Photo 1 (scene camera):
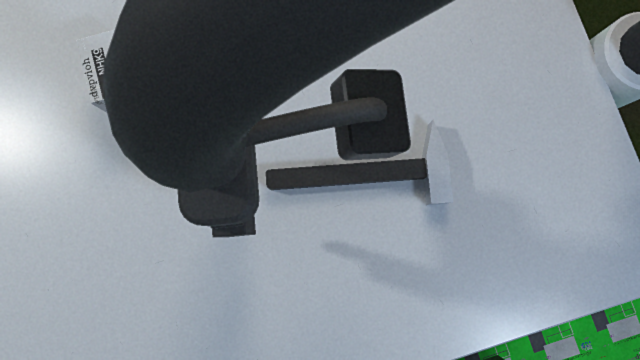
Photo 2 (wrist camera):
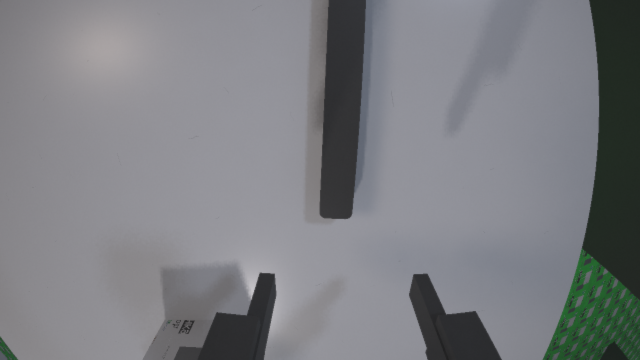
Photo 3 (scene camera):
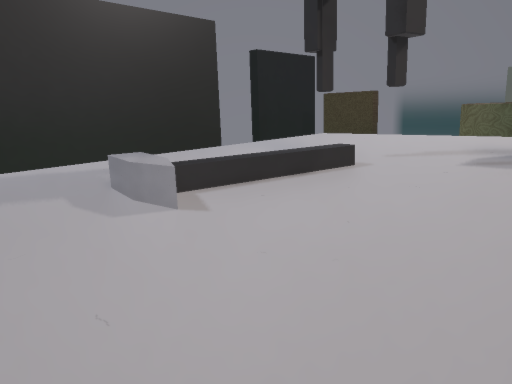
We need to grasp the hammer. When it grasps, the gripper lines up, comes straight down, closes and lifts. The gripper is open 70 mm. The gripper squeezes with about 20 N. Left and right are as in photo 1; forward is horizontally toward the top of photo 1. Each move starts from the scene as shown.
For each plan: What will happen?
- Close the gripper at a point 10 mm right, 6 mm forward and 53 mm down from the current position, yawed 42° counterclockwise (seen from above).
A finger catches its edge, and pushes it aside.
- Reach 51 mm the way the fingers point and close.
The fingers miss it, and close on air.
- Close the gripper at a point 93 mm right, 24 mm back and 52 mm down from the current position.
A finger hits the hammer on the way in.
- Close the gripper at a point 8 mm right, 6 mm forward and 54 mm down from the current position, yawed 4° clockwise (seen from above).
It slips out as the fingers close.
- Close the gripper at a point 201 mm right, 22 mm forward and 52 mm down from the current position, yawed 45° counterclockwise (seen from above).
It's held firmly, and lifts cleanly.
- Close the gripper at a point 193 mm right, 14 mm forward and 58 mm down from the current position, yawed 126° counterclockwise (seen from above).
It's held firmly, and lifts cleanly.
